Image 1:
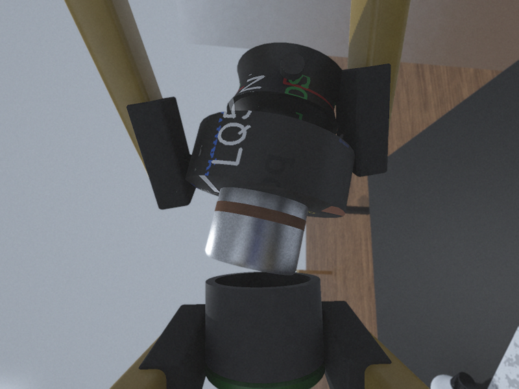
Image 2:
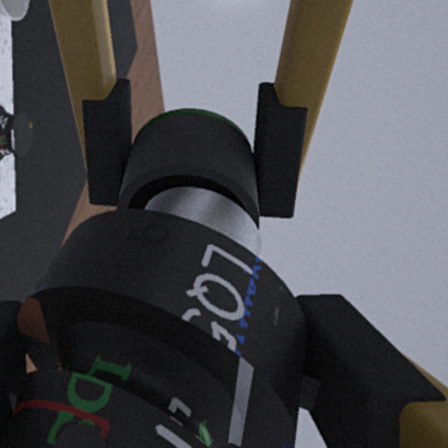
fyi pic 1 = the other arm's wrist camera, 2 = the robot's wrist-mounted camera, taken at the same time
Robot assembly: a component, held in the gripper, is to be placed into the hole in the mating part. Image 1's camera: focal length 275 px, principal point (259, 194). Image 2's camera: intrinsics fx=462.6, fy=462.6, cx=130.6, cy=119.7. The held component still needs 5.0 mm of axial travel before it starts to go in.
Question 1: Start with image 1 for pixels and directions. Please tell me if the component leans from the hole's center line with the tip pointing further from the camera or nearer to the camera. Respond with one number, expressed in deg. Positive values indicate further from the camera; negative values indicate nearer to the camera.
0
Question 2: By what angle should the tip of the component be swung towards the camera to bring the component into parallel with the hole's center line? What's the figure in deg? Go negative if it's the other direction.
0
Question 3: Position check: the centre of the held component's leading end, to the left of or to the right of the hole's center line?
left
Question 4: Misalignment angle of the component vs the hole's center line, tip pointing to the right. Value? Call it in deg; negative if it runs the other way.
-14
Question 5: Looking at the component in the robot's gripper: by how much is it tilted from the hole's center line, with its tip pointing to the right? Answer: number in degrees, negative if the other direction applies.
-14
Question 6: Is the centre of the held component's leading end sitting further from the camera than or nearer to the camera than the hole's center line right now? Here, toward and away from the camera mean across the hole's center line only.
nearer
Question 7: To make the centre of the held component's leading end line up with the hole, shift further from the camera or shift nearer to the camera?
further
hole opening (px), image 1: (262, 278)
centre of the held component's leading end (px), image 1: (249, 263)
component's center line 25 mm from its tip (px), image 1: (265, 191)
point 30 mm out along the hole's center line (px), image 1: (260, 189)
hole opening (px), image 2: (186, 221)
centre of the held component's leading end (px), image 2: (201, 232)
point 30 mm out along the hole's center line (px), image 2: (177, 324)
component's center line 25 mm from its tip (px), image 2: (169, 316)
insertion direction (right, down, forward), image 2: [0.15, -0.54, 0.82]
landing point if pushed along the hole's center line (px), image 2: (202, 217)
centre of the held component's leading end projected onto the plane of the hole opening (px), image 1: (250, 279)
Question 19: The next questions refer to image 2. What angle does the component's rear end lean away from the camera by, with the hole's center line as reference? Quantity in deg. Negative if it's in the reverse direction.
1
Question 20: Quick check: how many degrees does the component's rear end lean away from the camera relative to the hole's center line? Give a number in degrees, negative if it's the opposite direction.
1
